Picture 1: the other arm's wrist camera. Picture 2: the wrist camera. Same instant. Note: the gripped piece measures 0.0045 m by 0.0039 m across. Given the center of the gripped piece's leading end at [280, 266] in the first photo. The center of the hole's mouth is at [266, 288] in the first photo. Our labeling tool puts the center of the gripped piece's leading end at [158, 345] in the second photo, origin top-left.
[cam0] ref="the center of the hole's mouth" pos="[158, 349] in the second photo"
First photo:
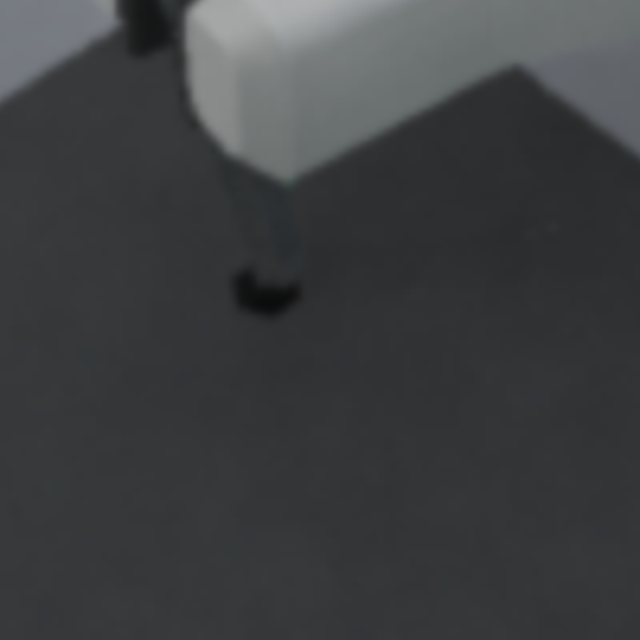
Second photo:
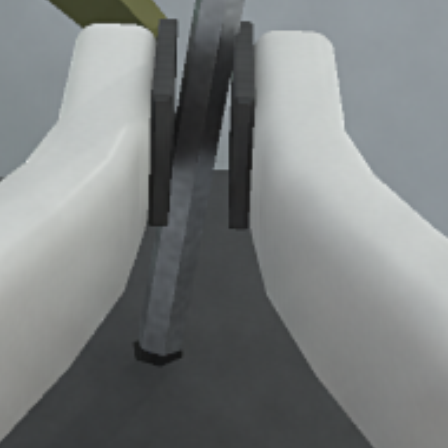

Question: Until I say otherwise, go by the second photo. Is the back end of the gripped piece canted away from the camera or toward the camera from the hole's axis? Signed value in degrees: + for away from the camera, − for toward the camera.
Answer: 7
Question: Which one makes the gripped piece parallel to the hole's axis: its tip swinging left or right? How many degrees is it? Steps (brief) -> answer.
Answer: Tip at [158, 345]
30 mm back along its center line: [209, 60]
If it were straight, that would be at [166, 72]
The difference has a component of 43.6 px right
At about 11.1 px/mm, that's 43.6 / 11.1 = 3.9 mm
Its back end leans asin(3.9 / 30) = 7° that way, so its tip points left
Final answer: 7° right
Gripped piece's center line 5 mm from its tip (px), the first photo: [266, 221]
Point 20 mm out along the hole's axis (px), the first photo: [258, 99]
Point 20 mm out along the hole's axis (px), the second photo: [162, 176]
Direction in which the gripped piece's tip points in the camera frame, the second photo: [-0.18, 0.93, 0.31]
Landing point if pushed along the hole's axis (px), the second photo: [158, 358]
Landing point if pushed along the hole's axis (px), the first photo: [280, 278]
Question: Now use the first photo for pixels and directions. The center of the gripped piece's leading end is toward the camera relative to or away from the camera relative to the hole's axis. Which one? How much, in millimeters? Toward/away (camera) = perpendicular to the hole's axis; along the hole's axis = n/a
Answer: 0.8 mm away
